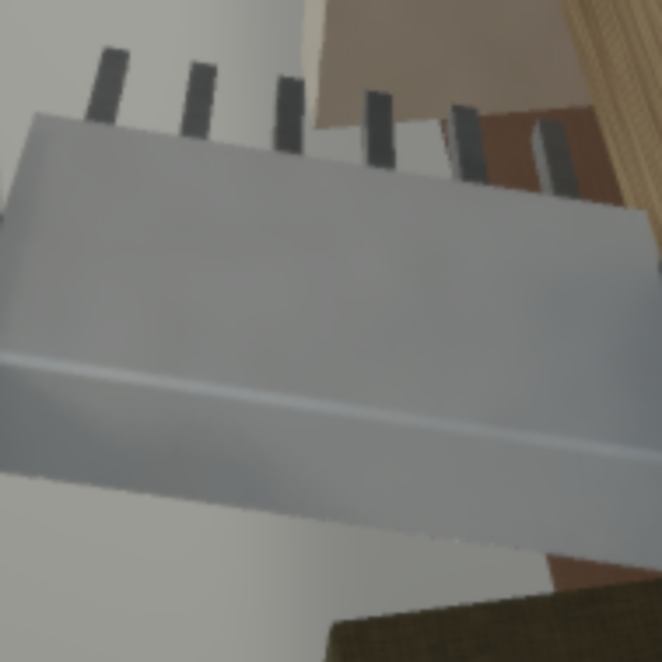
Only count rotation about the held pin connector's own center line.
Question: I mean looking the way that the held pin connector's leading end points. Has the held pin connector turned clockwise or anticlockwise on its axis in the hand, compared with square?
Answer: Clockwise
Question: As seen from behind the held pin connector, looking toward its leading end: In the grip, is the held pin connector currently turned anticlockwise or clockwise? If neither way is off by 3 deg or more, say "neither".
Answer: Clockwise
